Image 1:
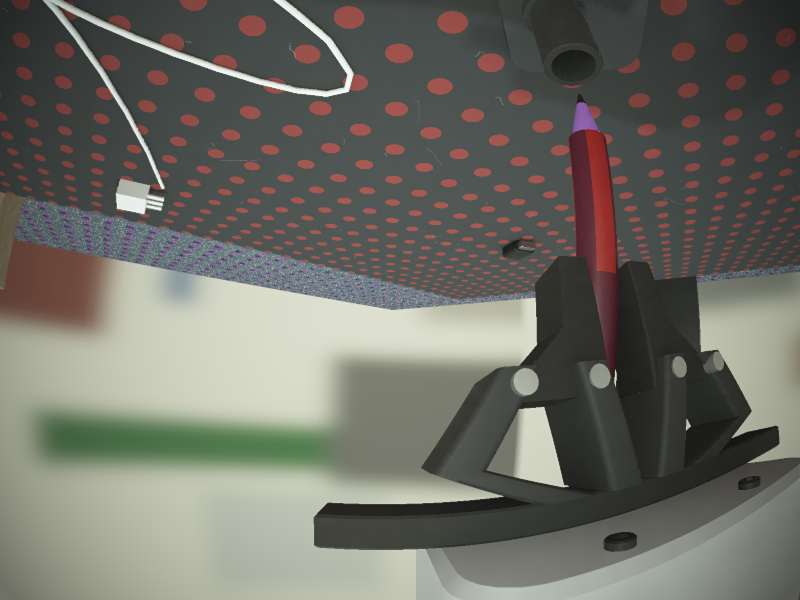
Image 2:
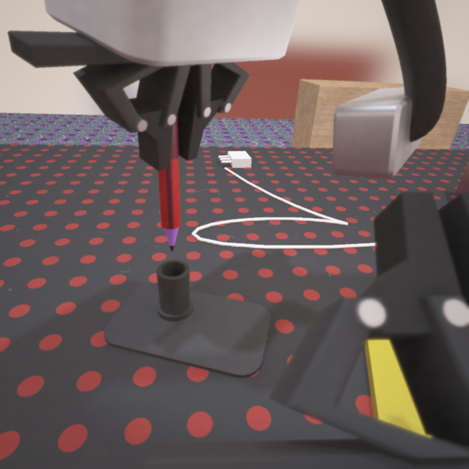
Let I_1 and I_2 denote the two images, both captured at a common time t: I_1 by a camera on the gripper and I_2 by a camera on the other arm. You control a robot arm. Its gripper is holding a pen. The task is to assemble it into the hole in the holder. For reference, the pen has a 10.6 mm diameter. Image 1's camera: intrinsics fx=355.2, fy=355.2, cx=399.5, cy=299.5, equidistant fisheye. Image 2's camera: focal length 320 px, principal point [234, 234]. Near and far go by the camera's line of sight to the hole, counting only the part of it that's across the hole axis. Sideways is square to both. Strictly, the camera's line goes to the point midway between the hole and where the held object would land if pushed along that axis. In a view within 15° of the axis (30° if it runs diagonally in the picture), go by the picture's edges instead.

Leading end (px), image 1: [579, 95]
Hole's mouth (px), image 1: [573, 66]
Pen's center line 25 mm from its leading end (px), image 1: [590, 167]
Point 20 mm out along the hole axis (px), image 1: [588, 114]
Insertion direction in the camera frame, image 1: [0.04, -0.99, 0.16]
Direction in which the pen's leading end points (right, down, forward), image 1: [0.09, -0.99, 0.12]
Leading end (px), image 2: [172, 250]
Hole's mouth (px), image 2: [173, 268]
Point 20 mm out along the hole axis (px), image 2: [171, 240]
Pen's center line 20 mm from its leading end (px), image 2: [170, 219]
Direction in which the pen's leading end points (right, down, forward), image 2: [-0.05, 0.89, 0.44]
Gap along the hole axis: 1.2 cm
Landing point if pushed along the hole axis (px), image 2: [173, 268]
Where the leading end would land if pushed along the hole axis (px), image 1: [571, 67]
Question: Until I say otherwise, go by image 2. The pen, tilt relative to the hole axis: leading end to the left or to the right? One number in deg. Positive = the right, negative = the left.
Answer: -1
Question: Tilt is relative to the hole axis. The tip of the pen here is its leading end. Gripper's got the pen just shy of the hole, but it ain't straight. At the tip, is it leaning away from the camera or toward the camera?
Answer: Toward
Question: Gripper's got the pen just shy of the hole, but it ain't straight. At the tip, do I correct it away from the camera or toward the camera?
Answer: Away
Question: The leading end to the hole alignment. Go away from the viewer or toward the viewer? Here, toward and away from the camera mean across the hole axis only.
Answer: Toward
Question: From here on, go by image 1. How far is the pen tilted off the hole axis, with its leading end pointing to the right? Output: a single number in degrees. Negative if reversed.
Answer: 4
